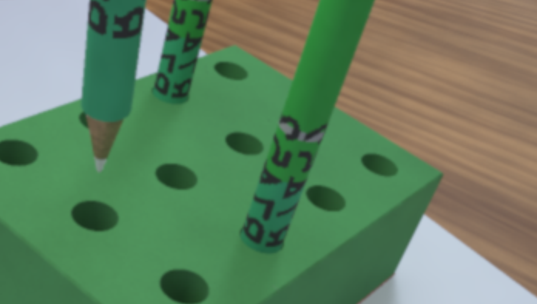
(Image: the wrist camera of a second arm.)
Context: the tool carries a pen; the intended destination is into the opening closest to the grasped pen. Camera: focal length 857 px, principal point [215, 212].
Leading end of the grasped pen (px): [99, 170]
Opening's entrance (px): [95, 215]
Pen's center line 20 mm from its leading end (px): [107, 92]
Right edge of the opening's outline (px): [118, 220]
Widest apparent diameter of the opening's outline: 48 px
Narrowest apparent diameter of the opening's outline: 30 px
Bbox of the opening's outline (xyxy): [71, 200, 118, 231]
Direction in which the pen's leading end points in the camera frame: [-0.17, 0.69, 0.71]
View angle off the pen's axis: 46.6 degrees
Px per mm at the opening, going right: 4.7

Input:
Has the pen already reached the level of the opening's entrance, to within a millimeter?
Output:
No
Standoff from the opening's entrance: 13.7 mm
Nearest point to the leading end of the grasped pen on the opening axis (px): [105, 164]
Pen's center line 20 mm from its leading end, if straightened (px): [115, 85]
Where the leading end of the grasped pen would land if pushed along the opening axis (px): [89, 221]

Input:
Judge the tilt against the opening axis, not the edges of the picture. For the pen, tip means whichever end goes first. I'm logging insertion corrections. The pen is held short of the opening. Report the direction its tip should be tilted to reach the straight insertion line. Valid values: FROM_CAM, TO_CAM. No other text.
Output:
TO_CAM

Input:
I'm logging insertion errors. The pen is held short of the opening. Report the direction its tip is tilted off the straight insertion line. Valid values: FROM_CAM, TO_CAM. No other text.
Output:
FROM_CAM

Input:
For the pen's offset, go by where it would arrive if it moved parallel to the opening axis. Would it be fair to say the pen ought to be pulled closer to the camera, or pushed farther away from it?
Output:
pushed
